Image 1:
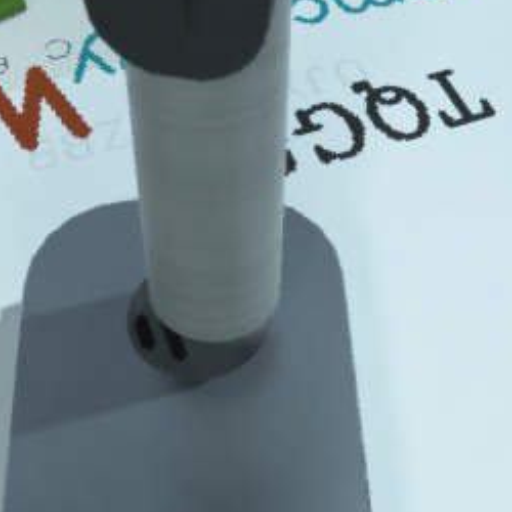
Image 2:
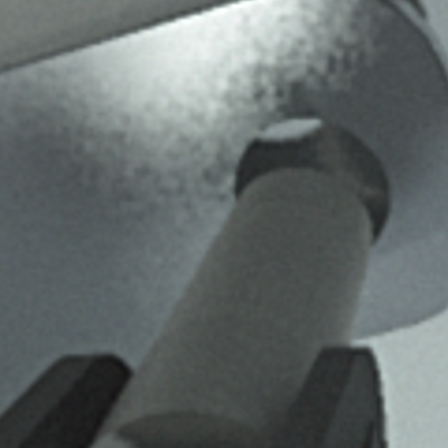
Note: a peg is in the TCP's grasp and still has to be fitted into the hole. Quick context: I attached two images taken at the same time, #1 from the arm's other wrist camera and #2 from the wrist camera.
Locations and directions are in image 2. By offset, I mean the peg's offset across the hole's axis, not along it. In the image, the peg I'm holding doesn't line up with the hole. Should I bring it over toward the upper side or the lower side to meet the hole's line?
upper
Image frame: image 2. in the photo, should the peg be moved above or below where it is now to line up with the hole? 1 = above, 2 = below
1
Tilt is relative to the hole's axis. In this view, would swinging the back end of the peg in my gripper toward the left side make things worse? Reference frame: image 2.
No
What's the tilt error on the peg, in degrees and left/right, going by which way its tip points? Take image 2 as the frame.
5.5° left
